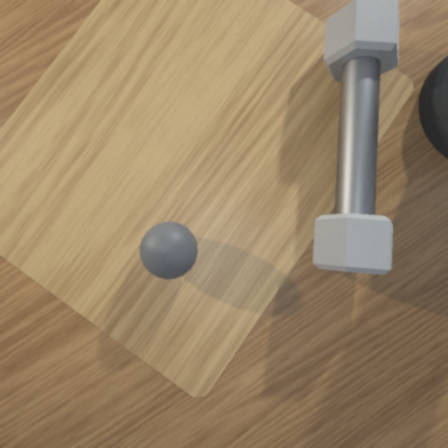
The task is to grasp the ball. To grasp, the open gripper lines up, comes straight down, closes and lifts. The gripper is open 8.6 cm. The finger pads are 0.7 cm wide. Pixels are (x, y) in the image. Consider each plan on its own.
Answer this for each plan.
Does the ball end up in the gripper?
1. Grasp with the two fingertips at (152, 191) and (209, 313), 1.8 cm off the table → Yes
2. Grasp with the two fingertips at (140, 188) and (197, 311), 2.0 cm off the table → Yes
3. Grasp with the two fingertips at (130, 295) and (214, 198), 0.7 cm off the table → Yes
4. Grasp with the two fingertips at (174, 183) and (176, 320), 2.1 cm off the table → Yes
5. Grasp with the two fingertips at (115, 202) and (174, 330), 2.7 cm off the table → No
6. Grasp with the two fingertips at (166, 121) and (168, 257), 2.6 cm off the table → No
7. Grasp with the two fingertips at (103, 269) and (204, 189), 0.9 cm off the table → No
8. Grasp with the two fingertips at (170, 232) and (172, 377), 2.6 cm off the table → No
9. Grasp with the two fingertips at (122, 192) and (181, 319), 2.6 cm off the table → No
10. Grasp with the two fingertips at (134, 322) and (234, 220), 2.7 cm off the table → No
